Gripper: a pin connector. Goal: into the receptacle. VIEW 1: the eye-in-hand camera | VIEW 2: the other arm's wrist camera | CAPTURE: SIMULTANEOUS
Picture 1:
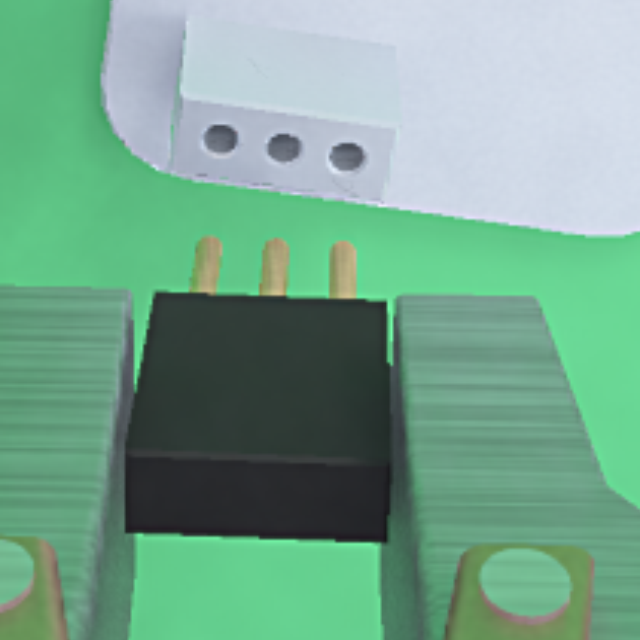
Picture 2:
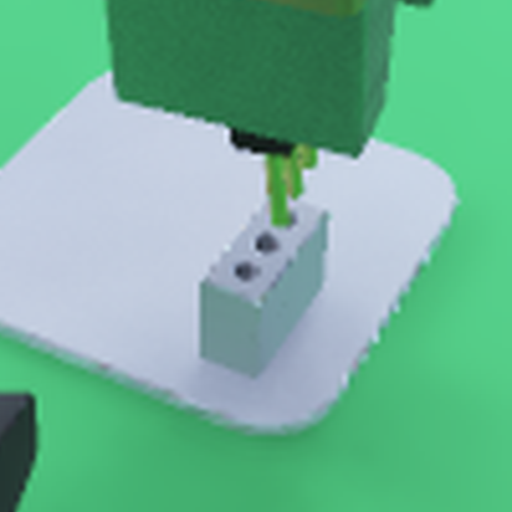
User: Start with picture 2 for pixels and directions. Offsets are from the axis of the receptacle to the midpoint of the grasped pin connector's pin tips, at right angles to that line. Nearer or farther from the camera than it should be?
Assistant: nearer
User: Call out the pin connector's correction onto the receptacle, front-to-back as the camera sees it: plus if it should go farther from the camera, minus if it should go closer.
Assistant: +1 mm
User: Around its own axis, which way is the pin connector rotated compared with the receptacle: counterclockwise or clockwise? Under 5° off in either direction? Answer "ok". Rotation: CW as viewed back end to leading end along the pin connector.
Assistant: Counterclockwise
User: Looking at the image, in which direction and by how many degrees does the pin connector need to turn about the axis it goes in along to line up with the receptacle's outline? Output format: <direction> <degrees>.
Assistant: clockwise 8
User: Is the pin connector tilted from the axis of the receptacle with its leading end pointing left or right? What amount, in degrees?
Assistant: Right, 7°
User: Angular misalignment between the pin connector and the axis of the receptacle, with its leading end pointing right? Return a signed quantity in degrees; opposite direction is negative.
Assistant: 7
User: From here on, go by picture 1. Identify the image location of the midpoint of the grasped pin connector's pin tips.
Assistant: (276, 249)
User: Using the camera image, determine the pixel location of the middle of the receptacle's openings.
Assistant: (283, 150)
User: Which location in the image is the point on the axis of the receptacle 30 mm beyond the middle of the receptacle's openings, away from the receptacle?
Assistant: (281, 403)
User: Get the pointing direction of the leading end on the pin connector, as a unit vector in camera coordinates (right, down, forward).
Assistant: [0.02, -0.32, 0.95]
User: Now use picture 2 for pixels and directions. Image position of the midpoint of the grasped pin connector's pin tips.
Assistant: (295, 192)
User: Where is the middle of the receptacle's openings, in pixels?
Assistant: (266, 243)
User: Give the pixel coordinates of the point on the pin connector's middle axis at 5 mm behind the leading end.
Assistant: (291, 157)
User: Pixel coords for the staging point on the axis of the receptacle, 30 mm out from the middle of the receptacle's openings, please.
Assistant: (277, 23)
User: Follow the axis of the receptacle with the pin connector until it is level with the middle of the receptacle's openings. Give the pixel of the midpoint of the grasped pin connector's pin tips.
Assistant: (291, 252)
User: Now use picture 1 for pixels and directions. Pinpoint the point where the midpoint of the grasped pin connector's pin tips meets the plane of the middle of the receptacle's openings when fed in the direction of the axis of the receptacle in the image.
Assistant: (277, 182)
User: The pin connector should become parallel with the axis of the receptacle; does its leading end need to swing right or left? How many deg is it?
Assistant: Left, 2°
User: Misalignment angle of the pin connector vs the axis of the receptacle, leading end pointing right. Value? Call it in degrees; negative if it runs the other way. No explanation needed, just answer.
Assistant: 2
